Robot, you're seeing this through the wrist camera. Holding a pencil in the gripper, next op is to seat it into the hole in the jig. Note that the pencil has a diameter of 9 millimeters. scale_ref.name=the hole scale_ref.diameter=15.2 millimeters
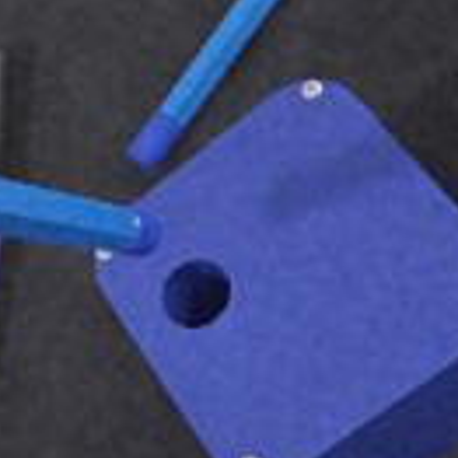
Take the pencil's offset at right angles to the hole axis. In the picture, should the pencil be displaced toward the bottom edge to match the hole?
Yes
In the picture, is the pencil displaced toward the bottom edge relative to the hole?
No
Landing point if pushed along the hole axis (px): (190, 276)
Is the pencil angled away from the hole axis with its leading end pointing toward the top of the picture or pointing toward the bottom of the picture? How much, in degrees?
17 degrees up
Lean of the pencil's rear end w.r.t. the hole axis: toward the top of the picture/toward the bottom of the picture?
Down
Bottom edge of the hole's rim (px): (198, 327)
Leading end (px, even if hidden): (141, 234)
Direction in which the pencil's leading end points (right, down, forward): [0.50, 0.06, 0.87]
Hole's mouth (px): (195, 293)
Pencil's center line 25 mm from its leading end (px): (93, 224)
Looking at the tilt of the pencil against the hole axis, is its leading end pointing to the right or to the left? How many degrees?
1 degree left
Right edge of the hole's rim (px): (230, 286)
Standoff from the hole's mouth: 26.7 mm
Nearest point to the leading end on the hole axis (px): (146, 252)
